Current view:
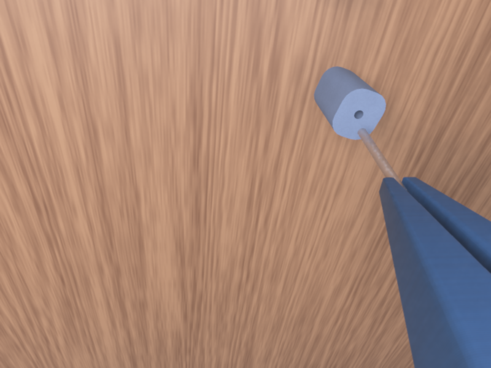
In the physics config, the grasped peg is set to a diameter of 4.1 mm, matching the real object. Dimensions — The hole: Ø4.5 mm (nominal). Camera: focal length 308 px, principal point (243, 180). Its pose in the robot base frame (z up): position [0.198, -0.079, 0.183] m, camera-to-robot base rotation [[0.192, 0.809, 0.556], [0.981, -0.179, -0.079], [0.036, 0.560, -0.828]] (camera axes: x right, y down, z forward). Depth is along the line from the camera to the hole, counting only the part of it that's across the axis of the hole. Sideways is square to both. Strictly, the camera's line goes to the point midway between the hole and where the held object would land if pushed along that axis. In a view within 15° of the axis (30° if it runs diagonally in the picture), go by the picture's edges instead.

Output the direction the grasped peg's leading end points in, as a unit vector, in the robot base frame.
[-0.12, 0.00, -0.99]
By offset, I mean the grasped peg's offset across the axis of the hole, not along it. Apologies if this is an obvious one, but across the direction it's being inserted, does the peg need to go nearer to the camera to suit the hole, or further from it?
nearer
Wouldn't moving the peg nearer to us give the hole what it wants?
Yes
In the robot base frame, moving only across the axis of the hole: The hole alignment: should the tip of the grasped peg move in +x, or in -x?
-x
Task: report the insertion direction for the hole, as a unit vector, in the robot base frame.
[0.00, 0.00, -1.00]
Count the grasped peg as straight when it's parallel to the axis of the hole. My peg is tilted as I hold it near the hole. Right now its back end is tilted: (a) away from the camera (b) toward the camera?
a
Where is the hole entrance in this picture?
(358, 114)
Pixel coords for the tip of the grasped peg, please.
(361, 131)
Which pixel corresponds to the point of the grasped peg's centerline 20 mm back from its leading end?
(377, 155)
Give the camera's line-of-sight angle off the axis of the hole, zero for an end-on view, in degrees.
31
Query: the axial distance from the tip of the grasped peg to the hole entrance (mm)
7
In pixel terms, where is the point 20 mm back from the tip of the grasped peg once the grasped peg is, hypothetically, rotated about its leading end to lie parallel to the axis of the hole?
(377, 151)
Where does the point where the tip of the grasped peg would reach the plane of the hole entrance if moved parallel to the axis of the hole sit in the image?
(356, 125)
